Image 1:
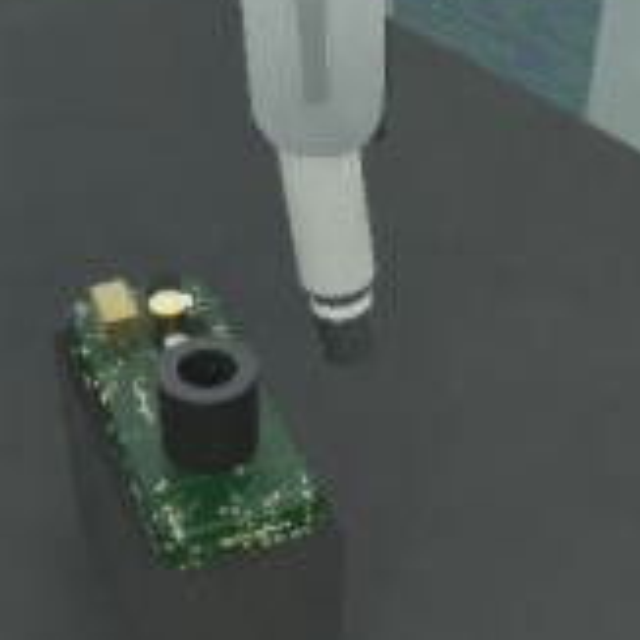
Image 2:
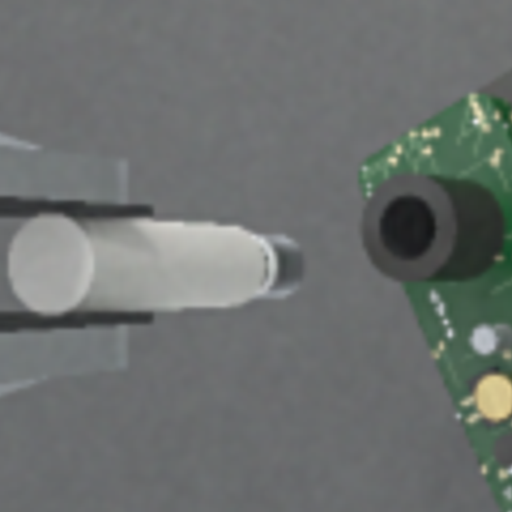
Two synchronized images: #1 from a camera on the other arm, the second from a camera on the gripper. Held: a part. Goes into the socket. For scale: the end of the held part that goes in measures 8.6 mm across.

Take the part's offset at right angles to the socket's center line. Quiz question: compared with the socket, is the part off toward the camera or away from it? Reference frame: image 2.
Away from it
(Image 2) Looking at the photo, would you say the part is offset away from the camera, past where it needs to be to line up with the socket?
Yes
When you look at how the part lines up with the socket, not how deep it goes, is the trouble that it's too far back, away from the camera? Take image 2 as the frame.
Yes
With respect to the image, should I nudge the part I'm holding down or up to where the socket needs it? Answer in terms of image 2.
up
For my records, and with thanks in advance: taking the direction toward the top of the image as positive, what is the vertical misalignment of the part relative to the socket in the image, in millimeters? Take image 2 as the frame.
-5.9 mm
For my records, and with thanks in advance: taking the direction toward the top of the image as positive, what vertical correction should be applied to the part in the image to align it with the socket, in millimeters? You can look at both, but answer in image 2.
+5.9 mm
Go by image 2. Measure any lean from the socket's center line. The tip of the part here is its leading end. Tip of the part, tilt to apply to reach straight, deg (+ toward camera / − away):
9°
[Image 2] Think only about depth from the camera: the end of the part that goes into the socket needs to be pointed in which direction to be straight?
Toward the camera
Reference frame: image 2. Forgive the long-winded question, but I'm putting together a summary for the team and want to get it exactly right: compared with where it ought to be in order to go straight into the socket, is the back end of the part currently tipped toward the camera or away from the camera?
Toward
